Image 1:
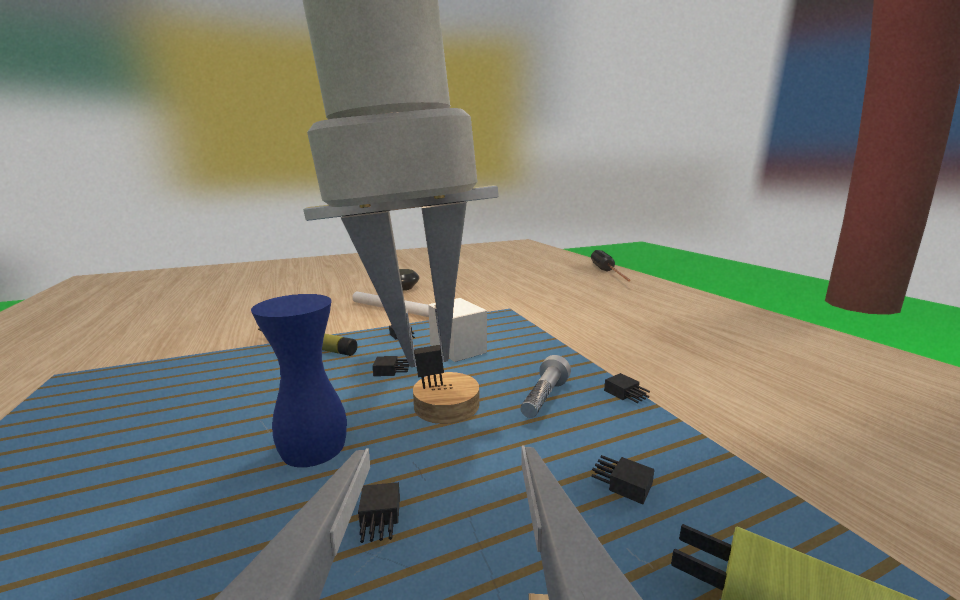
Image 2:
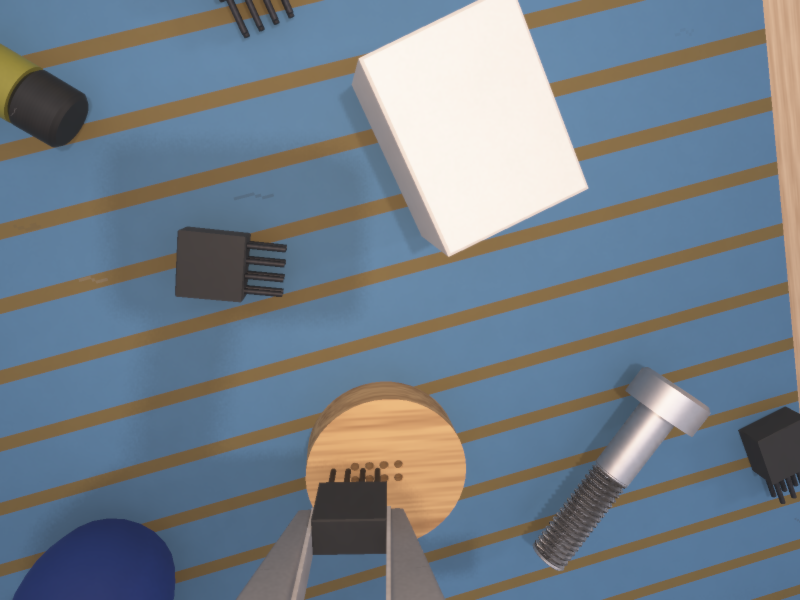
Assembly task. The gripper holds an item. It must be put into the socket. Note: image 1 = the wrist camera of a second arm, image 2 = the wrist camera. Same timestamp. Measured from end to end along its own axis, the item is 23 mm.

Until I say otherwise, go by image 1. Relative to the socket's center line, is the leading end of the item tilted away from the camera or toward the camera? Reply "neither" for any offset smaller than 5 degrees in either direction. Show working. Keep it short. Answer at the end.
If it were straight, the item would be seen about 61° from end-on
It's seen about 61° from end-on
Its rear end leans 61 - 61 = 0°
=> neither

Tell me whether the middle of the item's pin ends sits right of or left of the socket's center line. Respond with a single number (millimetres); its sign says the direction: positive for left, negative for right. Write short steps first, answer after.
Leading end at (433, 385), socket at (441, 387)
Gap along the axis ≈ 1.7 mm
Pushed straight in, it lands at (433, 387)
Its miss has a component of 8.8 px left
Scale that way ≈ 1.7 px/mm
Offset = 8.8 / 1.7 = 5.2 mm
=> 5.2

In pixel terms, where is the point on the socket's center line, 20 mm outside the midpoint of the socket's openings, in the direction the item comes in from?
(440, 356)

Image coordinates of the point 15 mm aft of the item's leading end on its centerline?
(429, 362)

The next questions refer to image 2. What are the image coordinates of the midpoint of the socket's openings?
(376, 472)

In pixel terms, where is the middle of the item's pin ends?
(355, 477)

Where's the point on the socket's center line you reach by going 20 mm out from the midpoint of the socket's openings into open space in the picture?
(384, 520)

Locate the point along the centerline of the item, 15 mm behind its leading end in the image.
(351, 513)

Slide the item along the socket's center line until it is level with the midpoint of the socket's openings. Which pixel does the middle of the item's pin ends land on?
(355, 473)

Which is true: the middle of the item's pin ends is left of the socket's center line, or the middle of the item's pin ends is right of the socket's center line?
left

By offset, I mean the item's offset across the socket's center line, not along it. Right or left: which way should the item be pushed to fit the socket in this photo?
It should be pushed to the right.

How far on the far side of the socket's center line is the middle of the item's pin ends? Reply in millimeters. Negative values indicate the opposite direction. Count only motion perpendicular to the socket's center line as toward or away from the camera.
-0.5

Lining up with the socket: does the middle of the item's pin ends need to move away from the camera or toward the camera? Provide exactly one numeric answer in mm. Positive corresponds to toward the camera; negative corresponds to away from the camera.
-0.5
